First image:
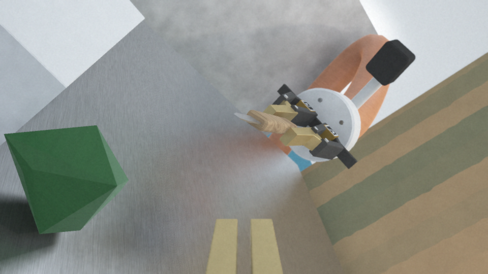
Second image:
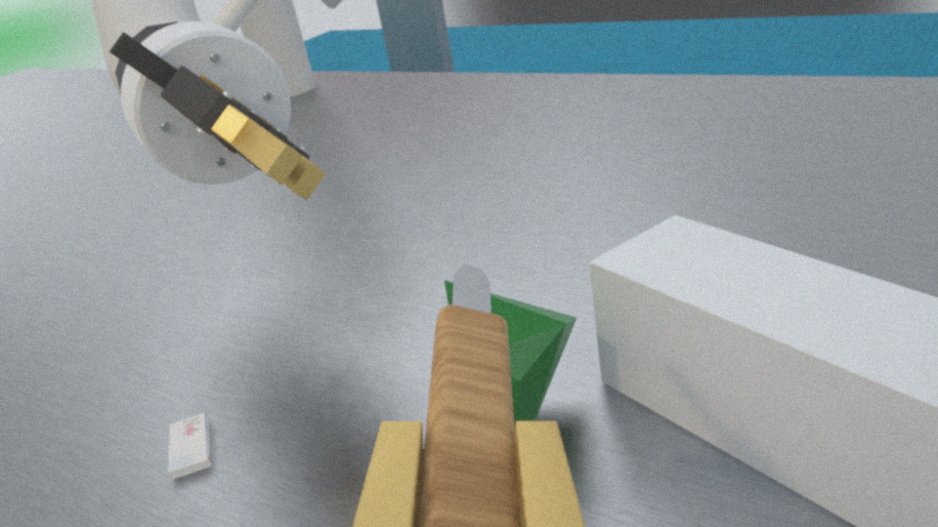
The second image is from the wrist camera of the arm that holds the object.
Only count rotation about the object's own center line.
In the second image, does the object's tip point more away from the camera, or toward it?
away
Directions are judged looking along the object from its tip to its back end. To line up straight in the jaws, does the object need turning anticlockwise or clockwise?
clockwise
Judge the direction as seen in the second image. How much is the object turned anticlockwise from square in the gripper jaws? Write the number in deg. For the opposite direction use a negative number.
-14.6
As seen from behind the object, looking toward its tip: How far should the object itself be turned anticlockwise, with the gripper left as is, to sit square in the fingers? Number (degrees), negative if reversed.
14.6
